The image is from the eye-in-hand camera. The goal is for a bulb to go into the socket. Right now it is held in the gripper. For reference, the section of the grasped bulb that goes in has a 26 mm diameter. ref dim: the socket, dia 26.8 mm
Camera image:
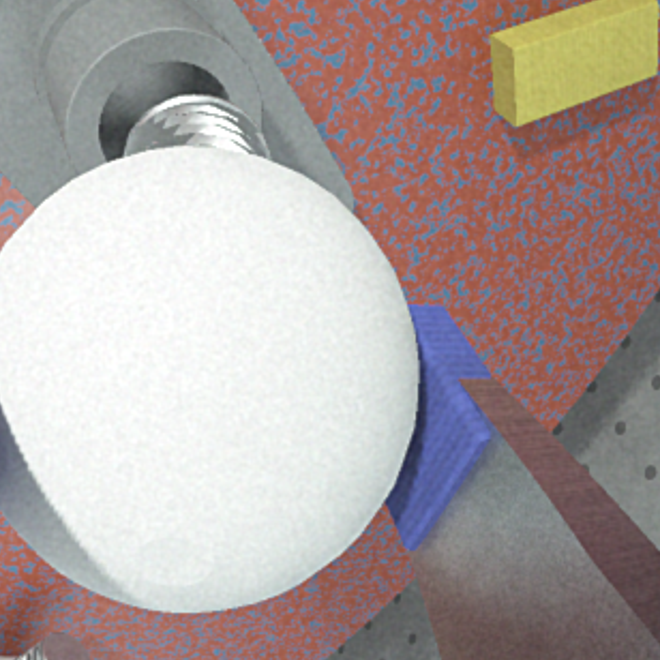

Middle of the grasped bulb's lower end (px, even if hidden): (198, 160)
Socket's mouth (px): (167, 127)
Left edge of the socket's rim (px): (99, 123)
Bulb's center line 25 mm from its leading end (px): (197, 234)
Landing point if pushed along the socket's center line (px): (173, 121)
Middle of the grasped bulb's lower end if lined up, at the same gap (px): (191, 166)
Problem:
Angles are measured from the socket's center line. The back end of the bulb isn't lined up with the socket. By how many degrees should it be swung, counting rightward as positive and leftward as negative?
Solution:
+17°
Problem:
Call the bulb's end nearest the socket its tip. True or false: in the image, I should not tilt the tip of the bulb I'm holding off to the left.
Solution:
False
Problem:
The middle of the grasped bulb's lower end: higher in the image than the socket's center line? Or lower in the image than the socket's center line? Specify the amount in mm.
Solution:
1.2 mm higher
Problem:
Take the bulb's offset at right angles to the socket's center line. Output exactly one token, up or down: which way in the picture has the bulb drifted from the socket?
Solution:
up
